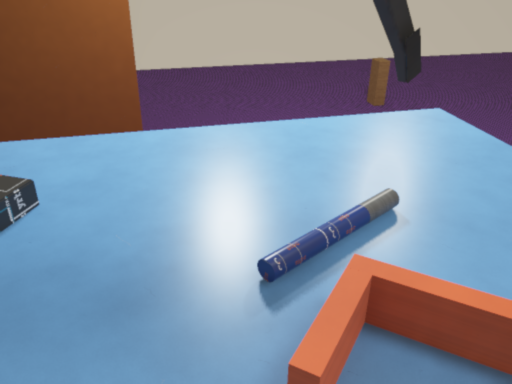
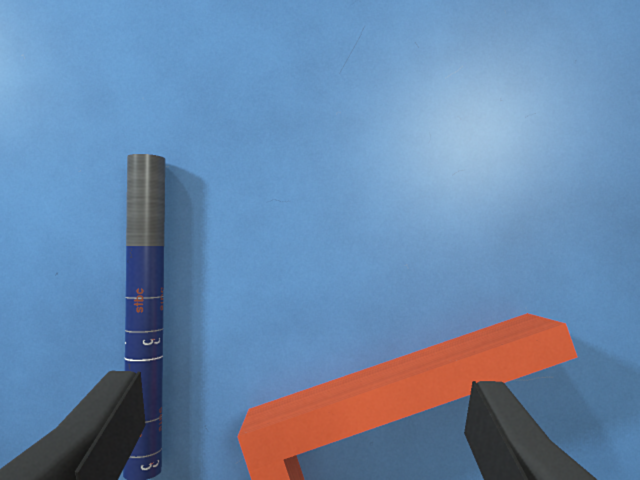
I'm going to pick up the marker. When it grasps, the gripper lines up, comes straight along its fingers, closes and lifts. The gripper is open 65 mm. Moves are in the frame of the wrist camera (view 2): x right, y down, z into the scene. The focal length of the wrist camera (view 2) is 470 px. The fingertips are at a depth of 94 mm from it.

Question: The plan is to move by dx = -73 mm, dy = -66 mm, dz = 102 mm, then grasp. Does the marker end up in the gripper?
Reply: No

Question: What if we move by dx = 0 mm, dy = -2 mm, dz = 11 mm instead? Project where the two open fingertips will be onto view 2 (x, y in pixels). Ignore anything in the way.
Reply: (162, 372) and (452, 380)

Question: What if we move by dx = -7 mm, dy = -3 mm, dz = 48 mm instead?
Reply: (180, 335) and (396, 342)

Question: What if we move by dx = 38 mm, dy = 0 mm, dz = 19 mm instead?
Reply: (333, 371) and (600, 379)

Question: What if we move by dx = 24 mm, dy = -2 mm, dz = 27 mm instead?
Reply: (278, 356) and (529, 363)
